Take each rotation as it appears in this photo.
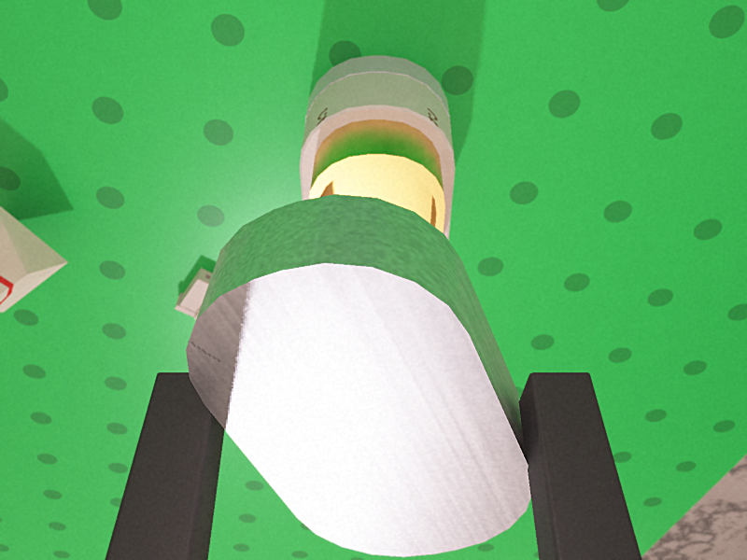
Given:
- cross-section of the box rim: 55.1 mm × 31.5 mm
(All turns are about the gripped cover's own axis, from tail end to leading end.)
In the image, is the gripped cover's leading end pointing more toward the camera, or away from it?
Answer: away
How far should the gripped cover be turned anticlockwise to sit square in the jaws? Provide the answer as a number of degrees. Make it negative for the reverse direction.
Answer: -22.7
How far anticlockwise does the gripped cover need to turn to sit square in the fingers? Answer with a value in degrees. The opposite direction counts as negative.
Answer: -22.7
